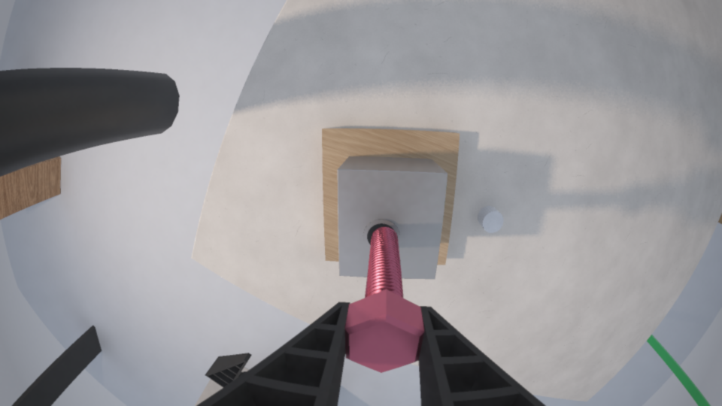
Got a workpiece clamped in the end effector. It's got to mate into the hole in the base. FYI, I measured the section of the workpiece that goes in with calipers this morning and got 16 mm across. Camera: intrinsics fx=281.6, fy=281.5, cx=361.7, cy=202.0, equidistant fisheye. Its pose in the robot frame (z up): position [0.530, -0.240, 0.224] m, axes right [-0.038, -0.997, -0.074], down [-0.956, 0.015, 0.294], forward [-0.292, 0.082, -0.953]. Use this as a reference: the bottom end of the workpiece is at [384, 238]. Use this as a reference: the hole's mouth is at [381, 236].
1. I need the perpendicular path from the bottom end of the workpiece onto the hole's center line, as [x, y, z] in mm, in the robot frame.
[0.1, 1.8, 0.0]
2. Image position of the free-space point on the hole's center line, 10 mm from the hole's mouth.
[381, 244]
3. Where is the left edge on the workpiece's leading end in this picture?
[372, 238]
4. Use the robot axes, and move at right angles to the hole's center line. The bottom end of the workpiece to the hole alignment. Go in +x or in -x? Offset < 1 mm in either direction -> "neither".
neither
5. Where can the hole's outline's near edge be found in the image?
[381, 223]
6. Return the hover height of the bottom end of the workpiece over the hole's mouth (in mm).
2 mm
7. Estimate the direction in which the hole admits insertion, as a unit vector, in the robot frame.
[0.00, 0.00, -1.00]
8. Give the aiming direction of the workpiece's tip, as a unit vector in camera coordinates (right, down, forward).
[0.07, -0.29, 0.95]
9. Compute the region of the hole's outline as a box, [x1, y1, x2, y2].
[367, 223, 396, 249]
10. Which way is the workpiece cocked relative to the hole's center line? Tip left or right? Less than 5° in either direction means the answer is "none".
none
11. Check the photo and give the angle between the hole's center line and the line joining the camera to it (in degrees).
24°
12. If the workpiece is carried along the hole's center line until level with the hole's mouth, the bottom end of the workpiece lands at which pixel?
[384, 237]
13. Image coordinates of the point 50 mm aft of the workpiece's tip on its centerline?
[384, 286]
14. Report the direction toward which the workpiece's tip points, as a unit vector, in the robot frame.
[0.00, 0.00, -1.00]
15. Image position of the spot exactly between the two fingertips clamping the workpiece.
[384, 315]
